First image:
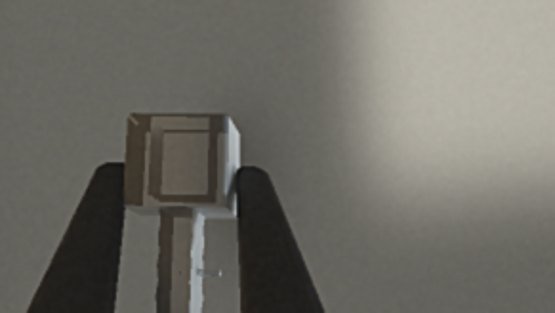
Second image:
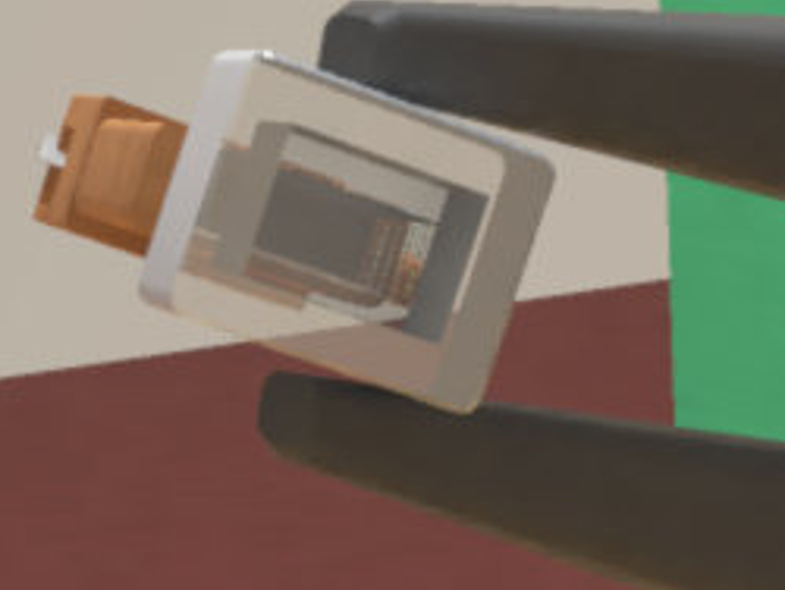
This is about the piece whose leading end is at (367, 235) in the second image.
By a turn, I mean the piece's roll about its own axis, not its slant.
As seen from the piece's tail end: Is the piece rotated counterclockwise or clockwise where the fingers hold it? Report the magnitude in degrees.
9° counterclockwise
